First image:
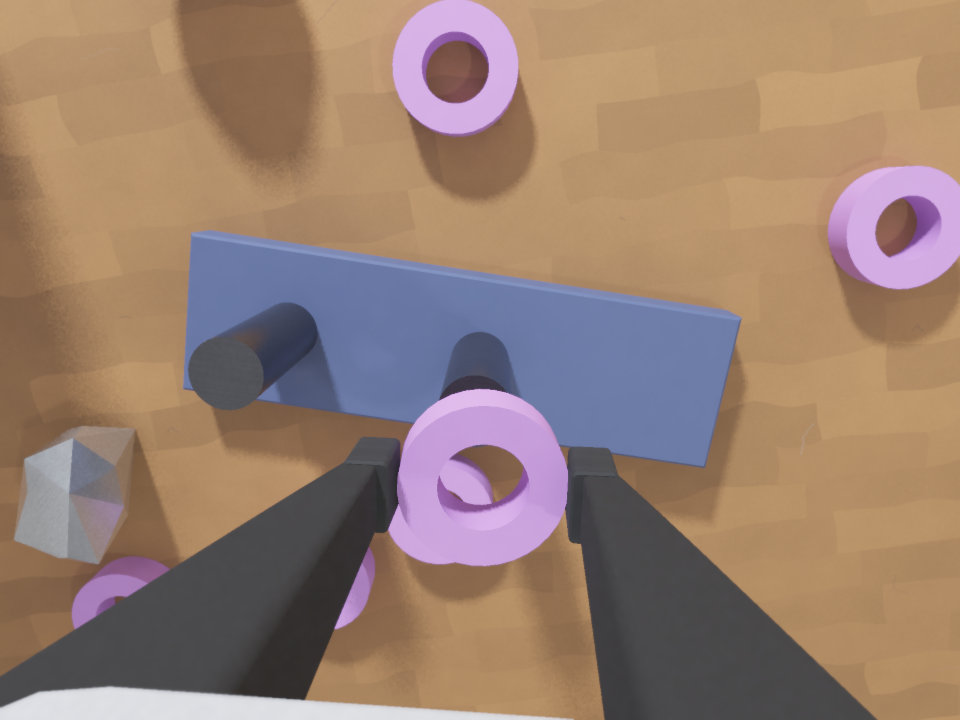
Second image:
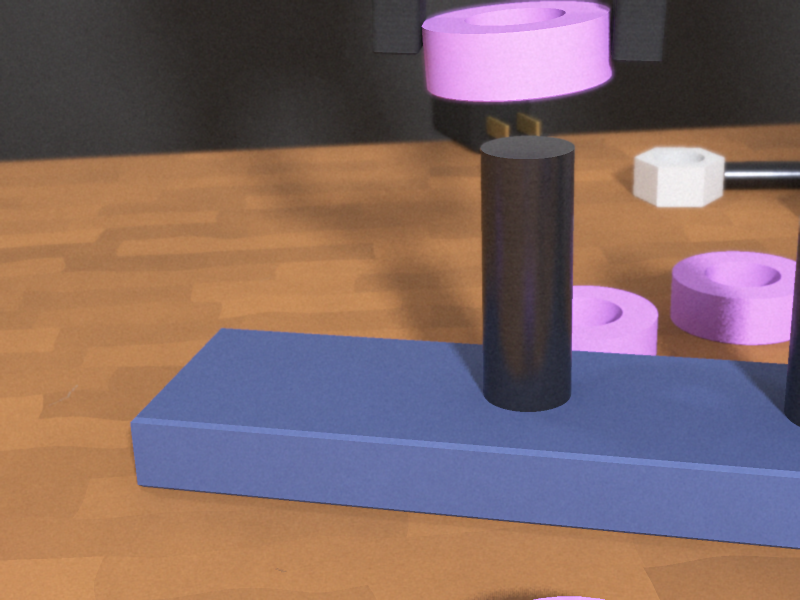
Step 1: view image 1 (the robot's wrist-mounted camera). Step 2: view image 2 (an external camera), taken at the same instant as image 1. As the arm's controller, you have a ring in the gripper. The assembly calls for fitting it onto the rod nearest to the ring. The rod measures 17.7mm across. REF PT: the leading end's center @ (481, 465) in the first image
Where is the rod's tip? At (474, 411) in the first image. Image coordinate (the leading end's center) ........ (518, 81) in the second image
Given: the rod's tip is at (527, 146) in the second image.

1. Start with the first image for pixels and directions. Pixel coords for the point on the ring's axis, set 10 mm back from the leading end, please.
(482, 483)

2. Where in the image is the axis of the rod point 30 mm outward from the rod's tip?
(470, 459)

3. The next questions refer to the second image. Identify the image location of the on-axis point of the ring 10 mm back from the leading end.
(515, 28)

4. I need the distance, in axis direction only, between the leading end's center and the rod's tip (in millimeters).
10.6 mm

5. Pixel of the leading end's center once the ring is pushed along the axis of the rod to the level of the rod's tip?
(518, 135)

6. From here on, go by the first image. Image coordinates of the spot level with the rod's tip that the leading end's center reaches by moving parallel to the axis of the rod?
(481, 448)

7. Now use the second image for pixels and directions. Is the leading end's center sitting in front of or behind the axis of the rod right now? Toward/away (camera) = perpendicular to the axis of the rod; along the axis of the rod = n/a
Behind

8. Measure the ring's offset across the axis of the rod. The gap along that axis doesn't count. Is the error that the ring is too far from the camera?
Yes

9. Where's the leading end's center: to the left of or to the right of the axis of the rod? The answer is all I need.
Left

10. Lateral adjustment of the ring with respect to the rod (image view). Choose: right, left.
Right

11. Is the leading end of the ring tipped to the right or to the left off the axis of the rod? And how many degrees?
Right, 3°

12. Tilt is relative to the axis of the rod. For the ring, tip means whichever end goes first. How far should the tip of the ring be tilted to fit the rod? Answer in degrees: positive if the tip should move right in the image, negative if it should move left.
-3°

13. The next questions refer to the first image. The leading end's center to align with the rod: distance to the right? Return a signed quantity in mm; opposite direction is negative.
-2.2

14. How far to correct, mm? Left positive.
2.2 mm
